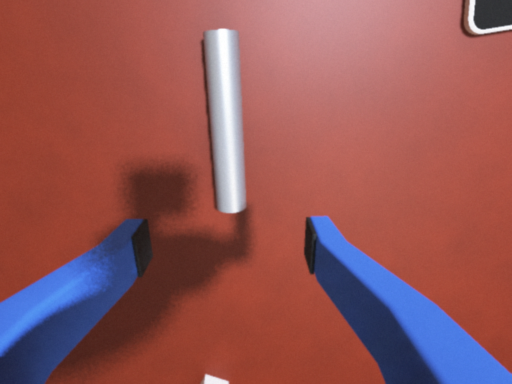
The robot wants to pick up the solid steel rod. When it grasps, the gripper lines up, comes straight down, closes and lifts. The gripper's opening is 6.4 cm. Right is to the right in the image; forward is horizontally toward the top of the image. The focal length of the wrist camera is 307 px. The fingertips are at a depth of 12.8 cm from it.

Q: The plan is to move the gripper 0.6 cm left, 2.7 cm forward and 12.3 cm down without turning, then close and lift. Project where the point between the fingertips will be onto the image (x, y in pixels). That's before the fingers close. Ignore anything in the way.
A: (229, 125)

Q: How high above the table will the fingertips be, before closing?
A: 0.5 cm

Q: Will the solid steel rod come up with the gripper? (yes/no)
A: yes

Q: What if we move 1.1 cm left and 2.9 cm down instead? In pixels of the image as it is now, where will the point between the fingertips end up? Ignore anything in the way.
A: (210, 208)

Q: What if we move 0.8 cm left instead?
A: (209, 236)

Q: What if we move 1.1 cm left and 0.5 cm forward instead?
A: (199, 225)

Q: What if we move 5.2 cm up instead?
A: (214, 336)
